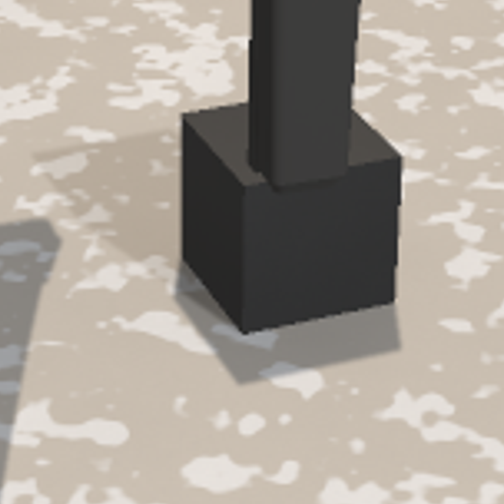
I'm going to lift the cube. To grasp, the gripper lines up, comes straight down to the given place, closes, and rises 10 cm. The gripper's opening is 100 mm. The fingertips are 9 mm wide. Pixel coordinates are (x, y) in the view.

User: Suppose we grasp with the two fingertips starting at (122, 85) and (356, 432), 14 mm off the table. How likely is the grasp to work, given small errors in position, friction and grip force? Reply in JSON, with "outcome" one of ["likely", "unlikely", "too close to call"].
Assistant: {"outcome": "too close to call"}
